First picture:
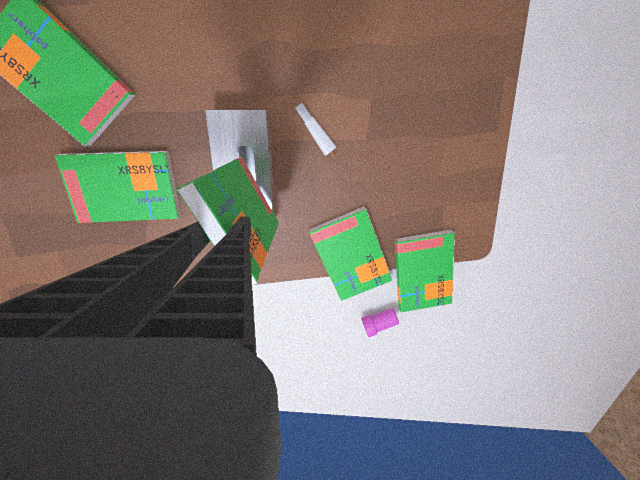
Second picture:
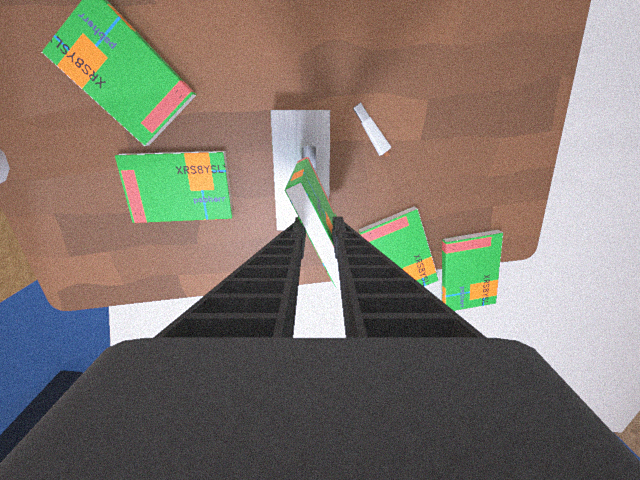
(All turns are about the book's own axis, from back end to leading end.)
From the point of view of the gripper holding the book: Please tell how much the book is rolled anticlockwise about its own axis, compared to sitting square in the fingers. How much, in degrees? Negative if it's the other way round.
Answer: +25
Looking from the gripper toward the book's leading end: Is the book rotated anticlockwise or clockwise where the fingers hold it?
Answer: anticlockwise
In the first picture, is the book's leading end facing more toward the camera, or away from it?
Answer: away
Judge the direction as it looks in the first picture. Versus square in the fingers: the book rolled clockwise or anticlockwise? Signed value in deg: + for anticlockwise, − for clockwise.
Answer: +25
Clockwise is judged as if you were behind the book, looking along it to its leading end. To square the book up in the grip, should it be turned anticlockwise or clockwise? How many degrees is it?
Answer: clockwise, 25°
